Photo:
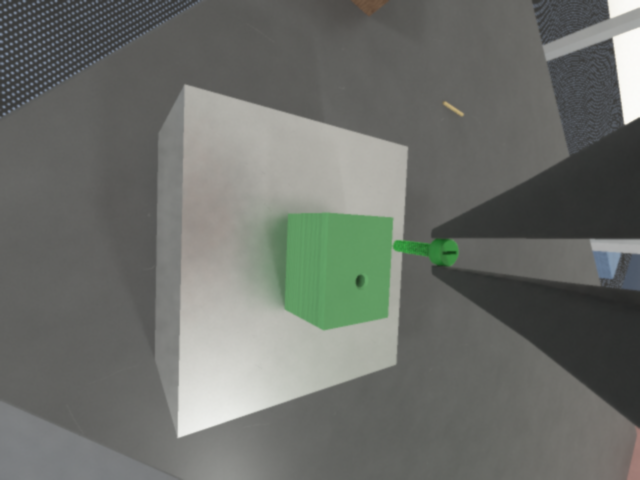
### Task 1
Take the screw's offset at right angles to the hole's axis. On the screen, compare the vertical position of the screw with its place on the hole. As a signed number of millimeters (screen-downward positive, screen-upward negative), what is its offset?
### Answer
-18 mm

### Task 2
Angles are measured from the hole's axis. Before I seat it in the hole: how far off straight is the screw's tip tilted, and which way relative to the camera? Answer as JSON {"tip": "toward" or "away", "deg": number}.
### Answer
{"tip": "away", "deg": 9}

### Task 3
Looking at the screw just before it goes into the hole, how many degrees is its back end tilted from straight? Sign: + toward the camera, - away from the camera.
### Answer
+9°

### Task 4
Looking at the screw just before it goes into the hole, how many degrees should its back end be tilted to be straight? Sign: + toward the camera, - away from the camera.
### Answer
-9°

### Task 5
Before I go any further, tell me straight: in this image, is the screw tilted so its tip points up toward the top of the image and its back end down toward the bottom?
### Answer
Yes

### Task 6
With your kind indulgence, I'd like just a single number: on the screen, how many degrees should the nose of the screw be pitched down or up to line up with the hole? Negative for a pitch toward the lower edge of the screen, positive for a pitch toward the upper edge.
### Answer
-2°

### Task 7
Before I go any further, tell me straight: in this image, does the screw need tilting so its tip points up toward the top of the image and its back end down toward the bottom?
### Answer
No
